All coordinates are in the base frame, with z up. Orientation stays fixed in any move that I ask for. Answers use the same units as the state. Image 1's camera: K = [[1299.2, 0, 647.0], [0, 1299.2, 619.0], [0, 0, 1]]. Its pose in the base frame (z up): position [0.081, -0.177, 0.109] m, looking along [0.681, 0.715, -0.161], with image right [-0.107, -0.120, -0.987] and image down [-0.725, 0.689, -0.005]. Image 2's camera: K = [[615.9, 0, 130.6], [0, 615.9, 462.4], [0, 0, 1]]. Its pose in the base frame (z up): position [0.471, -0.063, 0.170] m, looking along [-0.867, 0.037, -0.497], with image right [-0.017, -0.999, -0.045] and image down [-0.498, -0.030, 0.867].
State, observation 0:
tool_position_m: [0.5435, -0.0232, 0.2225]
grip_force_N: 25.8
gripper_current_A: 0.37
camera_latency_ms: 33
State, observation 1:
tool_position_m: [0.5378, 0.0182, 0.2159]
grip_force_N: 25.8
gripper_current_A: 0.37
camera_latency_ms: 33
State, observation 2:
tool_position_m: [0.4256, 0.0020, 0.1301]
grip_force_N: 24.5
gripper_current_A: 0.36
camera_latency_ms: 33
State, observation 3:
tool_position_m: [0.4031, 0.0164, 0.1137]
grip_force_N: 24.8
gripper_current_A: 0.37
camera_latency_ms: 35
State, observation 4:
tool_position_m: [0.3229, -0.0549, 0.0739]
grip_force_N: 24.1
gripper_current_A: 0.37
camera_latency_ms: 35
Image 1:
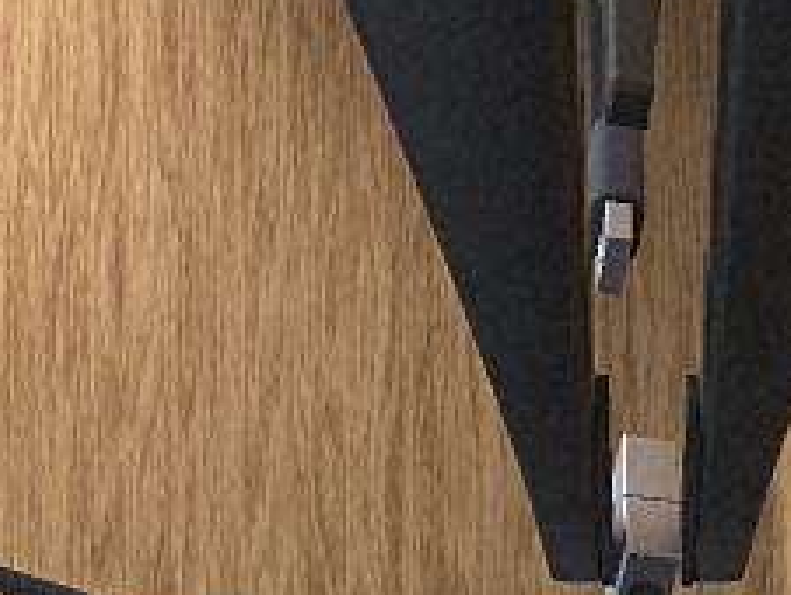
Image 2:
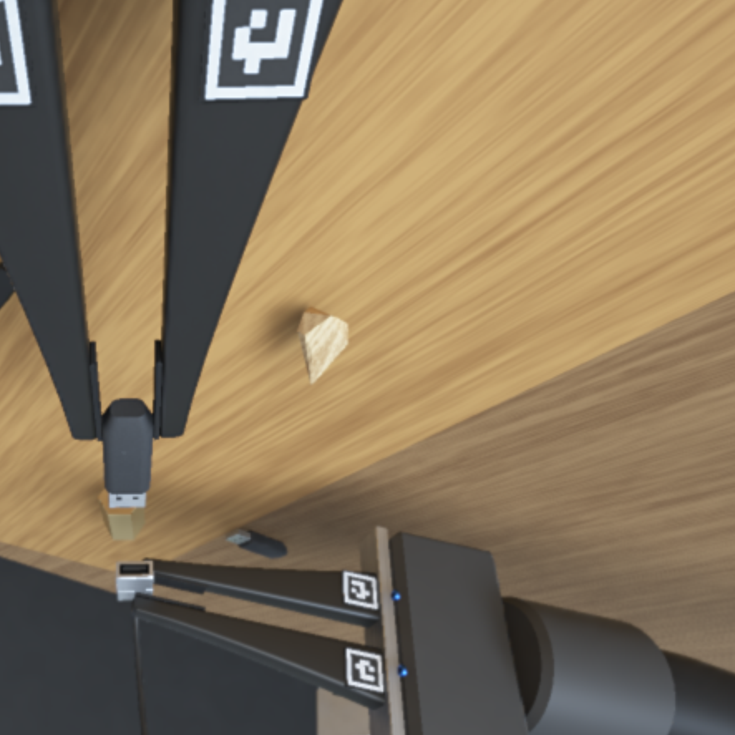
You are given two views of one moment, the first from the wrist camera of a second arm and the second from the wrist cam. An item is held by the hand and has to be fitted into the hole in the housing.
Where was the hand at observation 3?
[0.4031, 0.0164, 0.1137]

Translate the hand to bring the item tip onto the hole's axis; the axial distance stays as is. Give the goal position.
[0.3227, -0.0567, 0.0710]
